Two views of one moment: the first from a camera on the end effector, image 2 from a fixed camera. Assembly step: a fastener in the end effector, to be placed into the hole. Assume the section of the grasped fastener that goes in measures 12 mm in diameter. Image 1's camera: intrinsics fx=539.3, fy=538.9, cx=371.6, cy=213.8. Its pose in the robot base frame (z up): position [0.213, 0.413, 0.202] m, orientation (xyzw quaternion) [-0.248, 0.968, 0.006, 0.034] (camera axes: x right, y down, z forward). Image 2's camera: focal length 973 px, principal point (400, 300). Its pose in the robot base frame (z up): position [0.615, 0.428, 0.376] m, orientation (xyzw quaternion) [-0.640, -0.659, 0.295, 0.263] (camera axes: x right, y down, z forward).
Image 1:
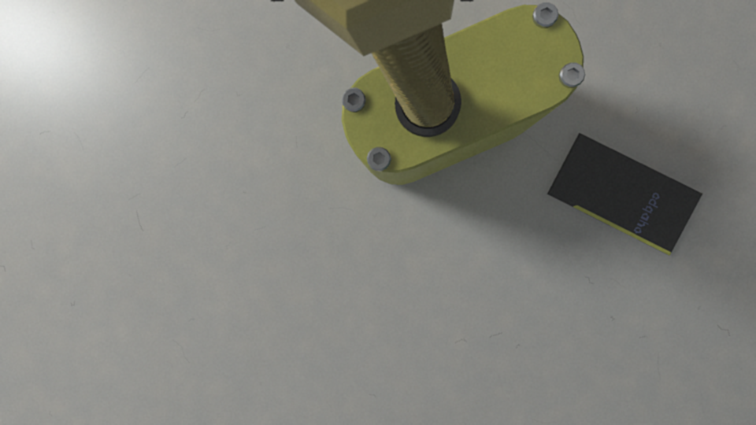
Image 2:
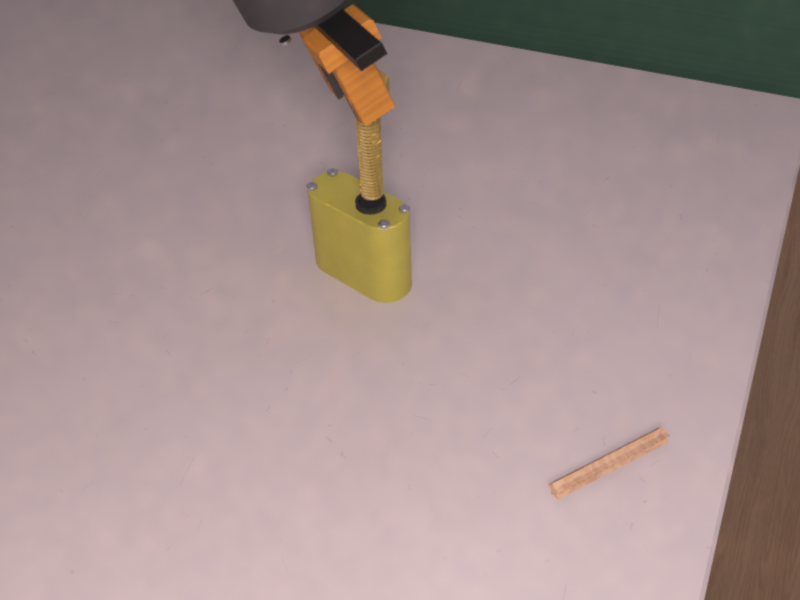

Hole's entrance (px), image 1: (427, 101)
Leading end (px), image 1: (428, 102)
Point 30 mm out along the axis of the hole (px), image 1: (433, 67)
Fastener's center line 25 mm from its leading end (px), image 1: (416, 68)
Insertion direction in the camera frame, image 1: [0.07, 0.01, 1.00]
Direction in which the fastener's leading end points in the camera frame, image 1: [0.20, 0.05, 0.98]
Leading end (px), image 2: (371, 192)
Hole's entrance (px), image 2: (370, 200)
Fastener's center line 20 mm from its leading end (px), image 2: (370, 163)
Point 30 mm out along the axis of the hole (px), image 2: (367, 151)
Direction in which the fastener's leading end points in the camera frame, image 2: [0.02, 0.63, 0.78]
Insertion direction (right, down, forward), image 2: [0.03, 0.72, 0.69]
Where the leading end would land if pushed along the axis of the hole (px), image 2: (372, 199)
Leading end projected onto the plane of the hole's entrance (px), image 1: (428, 106)
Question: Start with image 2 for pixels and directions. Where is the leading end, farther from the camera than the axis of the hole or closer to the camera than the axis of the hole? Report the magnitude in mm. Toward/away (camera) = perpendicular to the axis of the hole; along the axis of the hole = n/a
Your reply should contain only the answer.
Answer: 0 mm
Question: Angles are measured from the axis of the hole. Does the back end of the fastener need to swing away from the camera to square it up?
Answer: Yes
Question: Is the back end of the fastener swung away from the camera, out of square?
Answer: No
